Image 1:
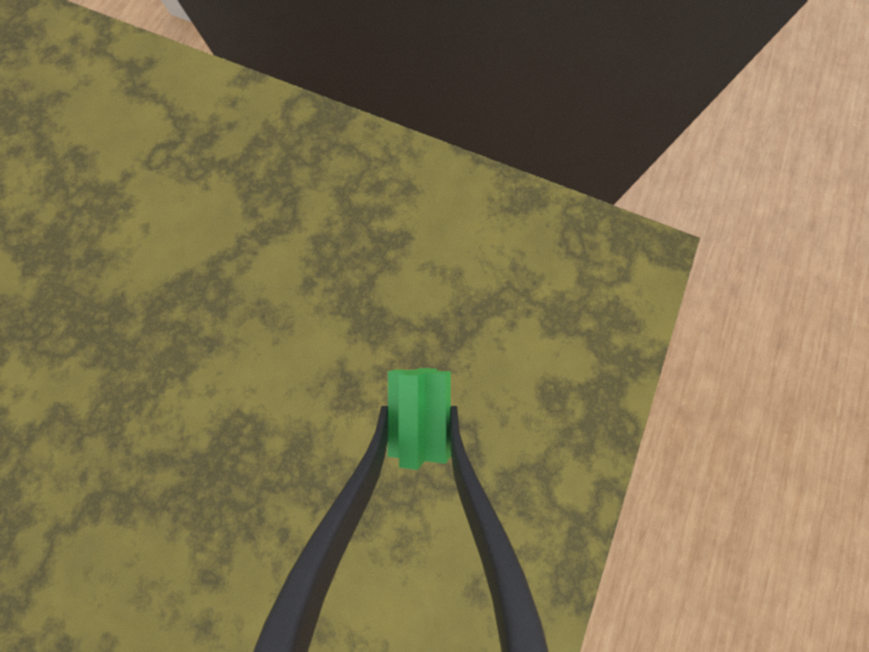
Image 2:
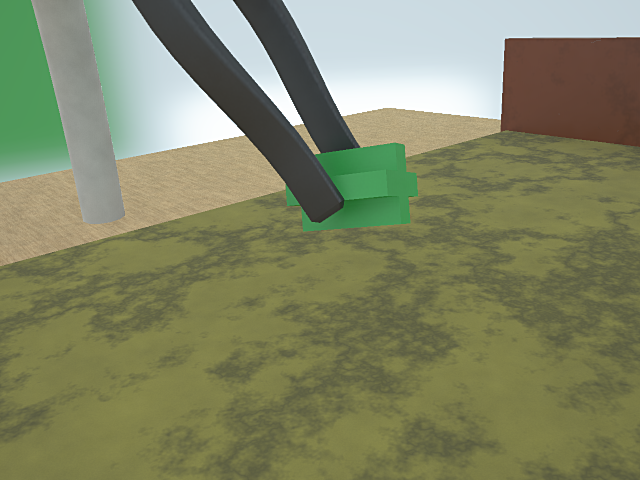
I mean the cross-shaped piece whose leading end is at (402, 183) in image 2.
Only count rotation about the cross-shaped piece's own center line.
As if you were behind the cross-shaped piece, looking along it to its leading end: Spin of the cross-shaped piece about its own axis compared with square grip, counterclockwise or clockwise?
Counterclockwise
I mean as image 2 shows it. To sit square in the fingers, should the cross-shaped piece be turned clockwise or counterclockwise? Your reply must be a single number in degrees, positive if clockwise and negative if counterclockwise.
-16
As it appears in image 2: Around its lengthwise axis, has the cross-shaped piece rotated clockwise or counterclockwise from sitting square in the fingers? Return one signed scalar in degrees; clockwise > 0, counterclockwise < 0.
+16
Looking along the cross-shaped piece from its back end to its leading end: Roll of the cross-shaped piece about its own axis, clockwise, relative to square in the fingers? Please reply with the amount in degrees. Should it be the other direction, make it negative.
-16
